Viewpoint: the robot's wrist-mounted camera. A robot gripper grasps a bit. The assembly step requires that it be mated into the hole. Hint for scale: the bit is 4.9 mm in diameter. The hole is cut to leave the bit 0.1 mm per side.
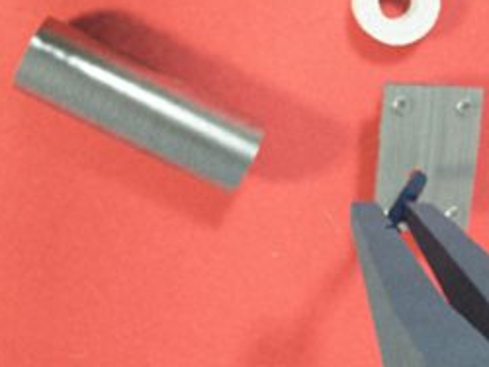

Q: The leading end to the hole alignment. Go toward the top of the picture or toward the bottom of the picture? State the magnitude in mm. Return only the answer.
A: down, 2 mm

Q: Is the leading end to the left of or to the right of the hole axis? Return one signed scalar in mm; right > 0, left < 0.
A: -1

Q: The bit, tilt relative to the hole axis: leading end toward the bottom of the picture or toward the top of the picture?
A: down
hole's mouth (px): [416, 177]
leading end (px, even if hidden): [419, 179]
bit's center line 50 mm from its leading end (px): [399, 213]
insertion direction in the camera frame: [0.02, -0.24, 0.97]
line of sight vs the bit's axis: 11°
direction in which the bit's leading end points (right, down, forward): [0.36, -0.09, 0.93]
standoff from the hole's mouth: 6 mm
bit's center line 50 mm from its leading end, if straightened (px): [469, 244]
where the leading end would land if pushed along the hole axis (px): [414, 172]
